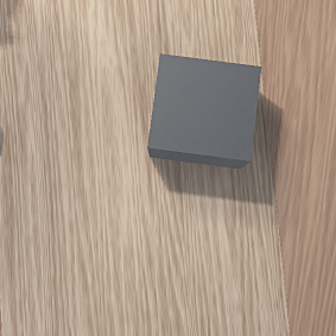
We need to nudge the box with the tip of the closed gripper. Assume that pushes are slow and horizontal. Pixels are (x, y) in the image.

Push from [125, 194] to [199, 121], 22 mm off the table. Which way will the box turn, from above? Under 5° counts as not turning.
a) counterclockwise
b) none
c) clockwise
c
